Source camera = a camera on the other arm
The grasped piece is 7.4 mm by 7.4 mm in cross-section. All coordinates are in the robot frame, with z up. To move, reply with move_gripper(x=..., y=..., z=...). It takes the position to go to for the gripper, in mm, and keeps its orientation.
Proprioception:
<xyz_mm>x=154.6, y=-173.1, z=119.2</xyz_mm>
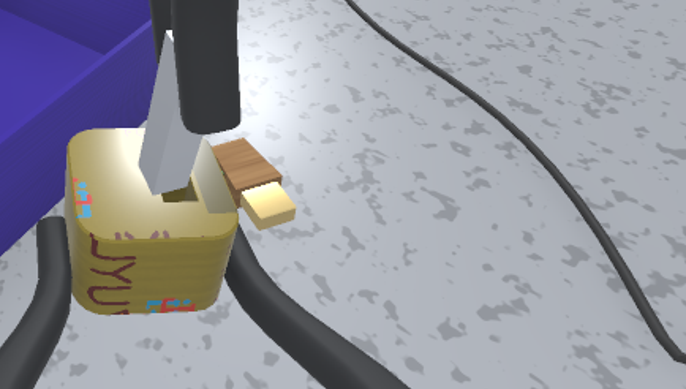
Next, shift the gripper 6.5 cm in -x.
move_gripper(x=89.6, y=-173.1, z=119.2)
